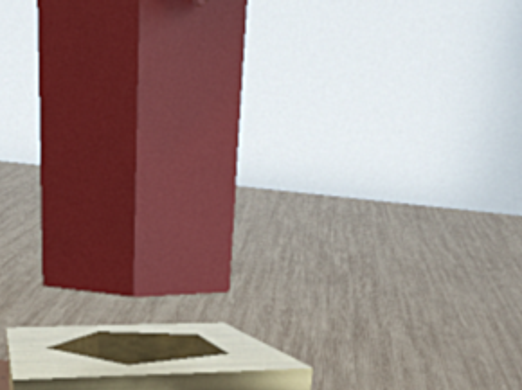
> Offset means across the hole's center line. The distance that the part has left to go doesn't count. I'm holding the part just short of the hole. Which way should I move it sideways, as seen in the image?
Right.
